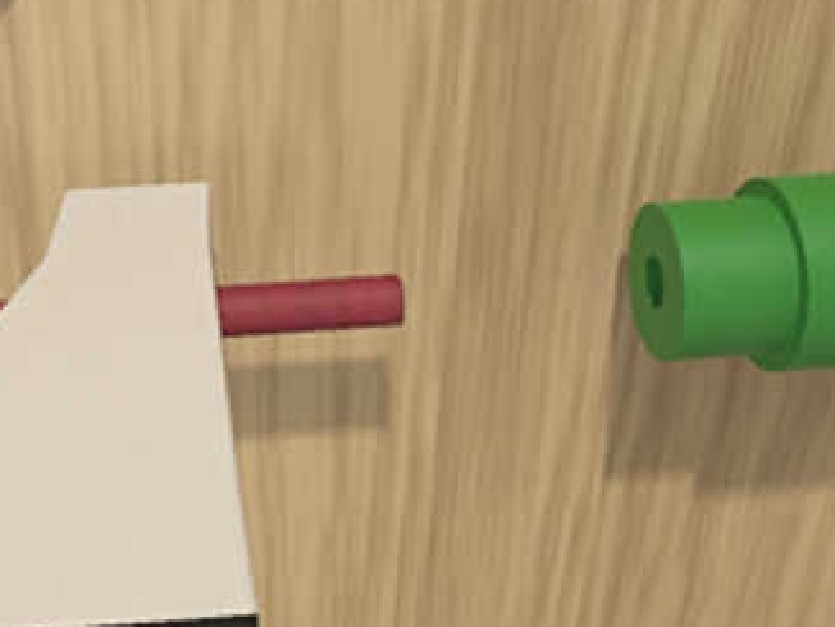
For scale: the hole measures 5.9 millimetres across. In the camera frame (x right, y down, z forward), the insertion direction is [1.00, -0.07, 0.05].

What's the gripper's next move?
Shift the grasped round peg 1 mm away from the camera. Then push it straight in.
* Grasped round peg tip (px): (401, 299)
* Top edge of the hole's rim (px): (651, 255)
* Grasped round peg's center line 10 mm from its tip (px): (308, 305)
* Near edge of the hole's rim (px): (663, 281)
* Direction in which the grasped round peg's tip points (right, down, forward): [1.00, -0.07, 0.05]
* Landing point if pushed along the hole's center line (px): (656, 282)
